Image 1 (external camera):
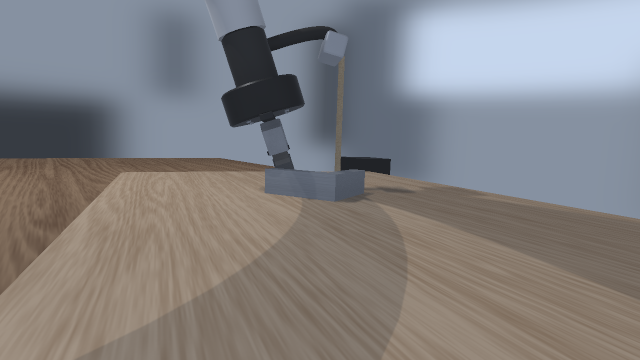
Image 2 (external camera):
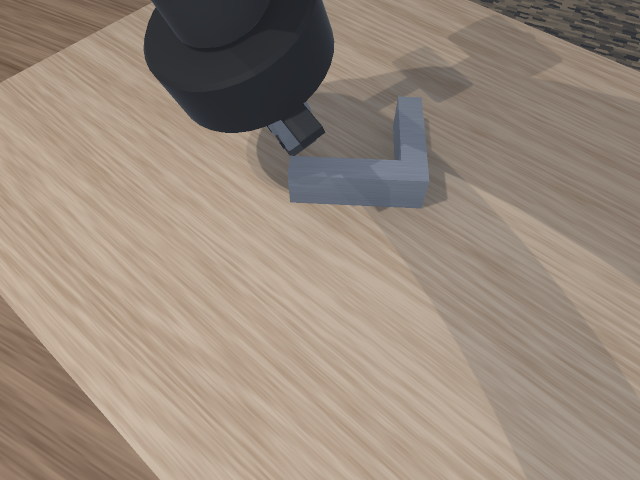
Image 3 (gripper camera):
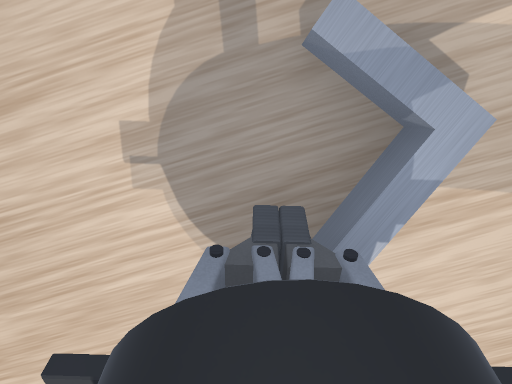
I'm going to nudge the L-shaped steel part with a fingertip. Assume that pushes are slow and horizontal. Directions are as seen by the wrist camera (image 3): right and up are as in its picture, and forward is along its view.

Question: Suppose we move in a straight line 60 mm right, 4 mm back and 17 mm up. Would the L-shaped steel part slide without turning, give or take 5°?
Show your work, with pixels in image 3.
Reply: The push goes from (277, 224) to (427, 183).
In image 3, it goes mostly right.
The center of mass is at (385, 141). Projected to the push's height, it's at (389, 142).
The push's line passes below the center of mass.
Pushing right, below the center of mass, turns it counterclockwise.
Answer: No

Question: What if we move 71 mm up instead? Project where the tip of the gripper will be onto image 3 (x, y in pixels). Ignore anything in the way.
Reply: (277, 51)
